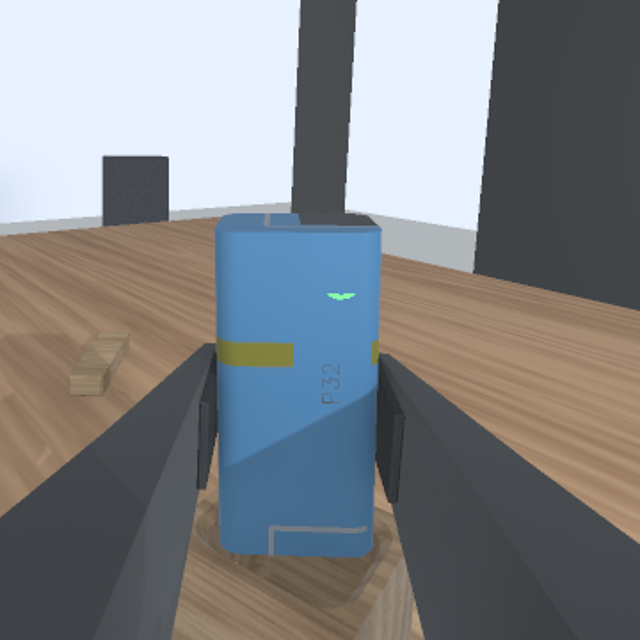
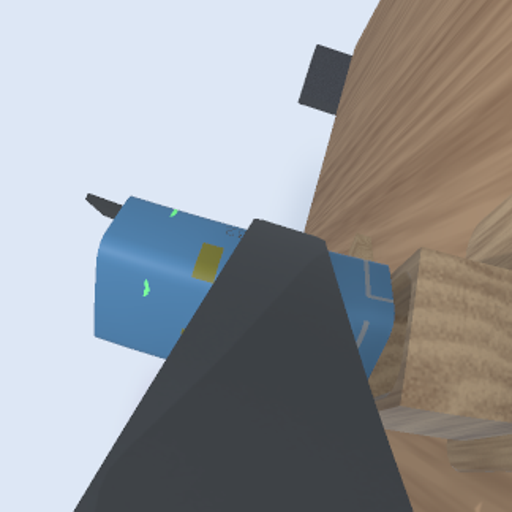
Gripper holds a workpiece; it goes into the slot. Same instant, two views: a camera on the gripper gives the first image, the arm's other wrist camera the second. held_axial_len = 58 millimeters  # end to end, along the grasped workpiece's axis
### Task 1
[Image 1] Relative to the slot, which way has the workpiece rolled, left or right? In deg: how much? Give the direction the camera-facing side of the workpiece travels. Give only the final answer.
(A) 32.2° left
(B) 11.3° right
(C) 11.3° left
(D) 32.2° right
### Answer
D

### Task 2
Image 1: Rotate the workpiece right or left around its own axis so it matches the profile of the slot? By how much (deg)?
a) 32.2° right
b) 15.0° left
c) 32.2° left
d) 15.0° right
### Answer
c

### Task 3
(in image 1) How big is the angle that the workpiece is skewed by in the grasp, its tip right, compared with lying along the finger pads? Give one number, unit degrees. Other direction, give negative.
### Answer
2.8

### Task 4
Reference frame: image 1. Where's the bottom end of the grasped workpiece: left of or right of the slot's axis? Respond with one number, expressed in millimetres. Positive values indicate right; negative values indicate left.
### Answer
0

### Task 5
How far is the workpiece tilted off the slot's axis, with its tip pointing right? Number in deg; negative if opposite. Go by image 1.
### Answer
2.3

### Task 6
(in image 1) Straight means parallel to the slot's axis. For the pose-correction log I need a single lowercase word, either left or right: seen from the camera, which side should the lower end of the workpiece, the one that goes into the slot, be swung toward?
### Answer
left

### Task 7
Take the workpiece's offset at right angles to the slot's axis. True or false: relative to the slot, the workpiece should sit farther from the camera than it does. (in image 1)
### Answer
False

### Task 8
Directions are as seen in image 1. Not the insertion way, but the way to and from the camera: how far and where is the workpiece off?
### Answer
2 mm too far from the camera
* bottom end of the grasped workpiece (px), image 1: [294, 514]
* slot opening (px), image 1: [293, 529]
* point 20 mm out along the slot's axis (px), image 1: [298, 431]
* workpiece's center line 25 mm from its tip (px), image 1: [295, 393]
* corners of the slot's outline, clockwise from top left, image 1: [195, 529], [262, 472], [389, 528], [336, 608]
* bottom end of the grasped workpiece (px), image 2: [370, 335]
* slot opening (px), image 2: [377, 343]
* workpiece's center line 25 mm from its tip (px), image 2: [258, 309]
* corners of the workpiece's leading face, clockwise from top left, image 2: [388, 257], [396, 322], [351, 411], [350, 344]
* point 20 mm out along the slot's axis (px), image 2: [288, 321]
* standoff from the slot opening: 2 mm
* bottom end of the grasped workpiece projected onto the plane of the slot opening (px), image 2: [377, 336]
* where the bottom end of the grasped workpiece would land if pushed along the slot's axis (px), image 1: [294, 522]
